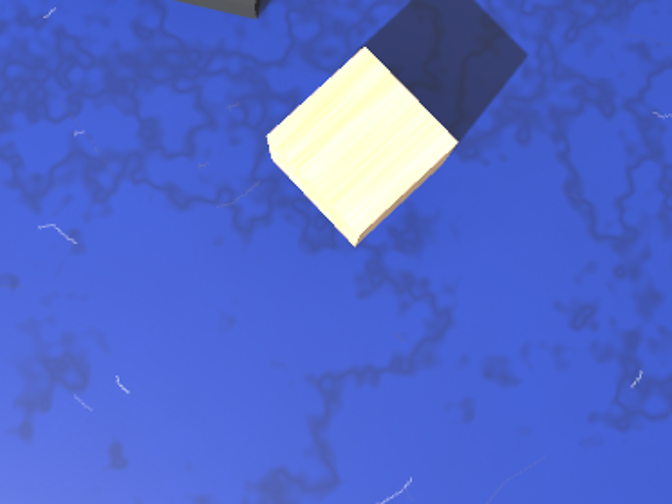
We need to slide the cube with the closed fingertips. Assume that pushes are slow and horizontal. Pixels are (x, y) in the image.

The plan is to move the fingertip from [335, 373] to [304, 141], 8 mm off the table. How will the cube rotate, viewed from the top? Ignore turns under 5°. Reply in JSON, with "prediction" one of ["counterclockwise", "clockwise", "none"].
{"prediction": "clockwise"}
